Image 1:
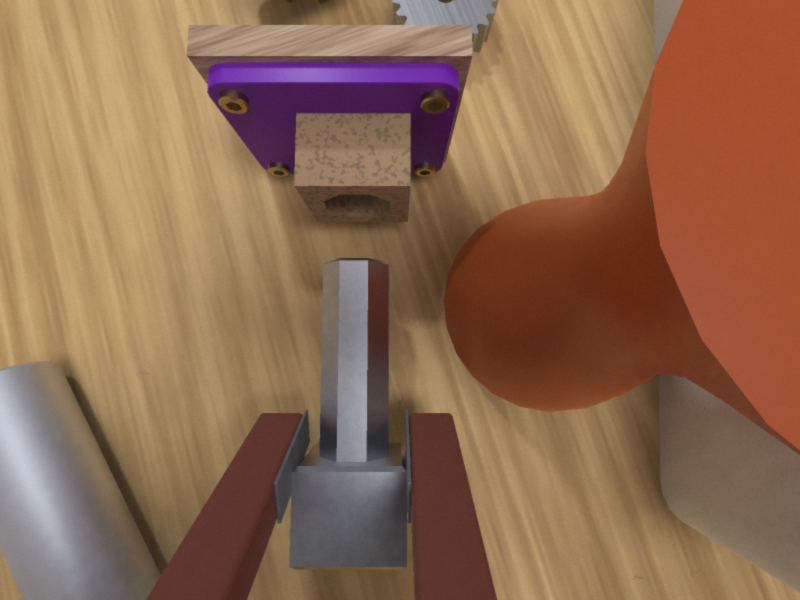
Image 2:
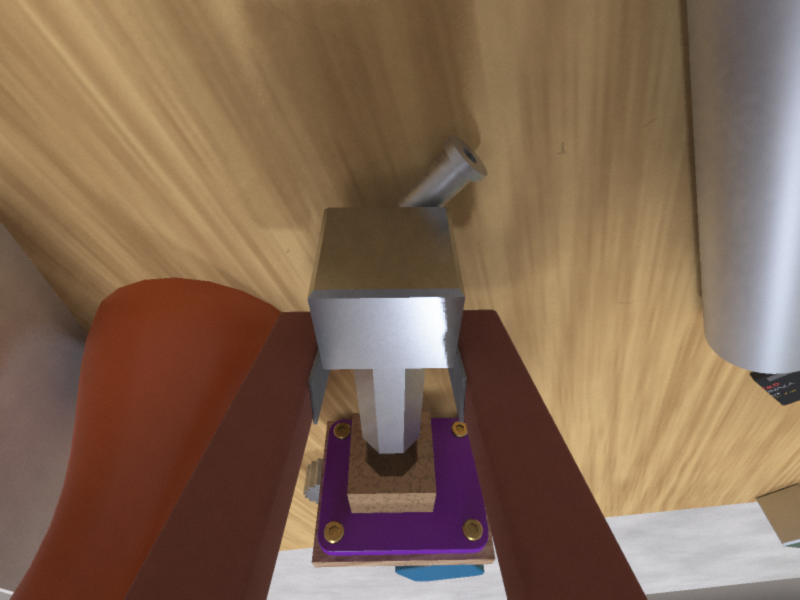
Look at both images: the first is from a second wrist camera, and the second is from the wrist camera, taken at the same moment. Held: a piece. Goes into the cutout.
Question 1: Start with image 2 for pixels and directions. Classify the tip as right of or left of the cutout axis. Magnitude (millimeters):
0 mm
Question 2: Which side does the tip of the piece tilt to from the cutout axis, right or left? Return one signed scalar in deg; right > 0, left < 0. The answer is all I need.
0
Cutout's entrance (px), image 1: [358, 206]
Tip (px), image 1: [357, 264]
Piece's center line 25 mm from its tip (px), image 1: [356, 359]
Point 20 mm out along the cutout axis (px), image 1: [357, 279]
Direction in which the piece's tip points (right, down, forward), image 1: [0.00, -0.99, 0.11]
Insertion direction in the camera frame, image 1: [0.00, -0.99, 0.11]
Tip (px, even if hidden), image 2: [391, 427]
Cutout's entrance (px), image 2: [391, 450]
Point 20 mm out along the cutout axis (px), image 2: [390, 421]
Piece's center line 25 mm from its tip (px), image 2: [390, 381]
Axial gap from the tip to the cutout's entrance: 16 mm
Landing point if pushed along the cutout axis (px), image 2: [391, 449]
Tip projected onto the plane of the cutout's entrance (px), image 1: [358, 206]
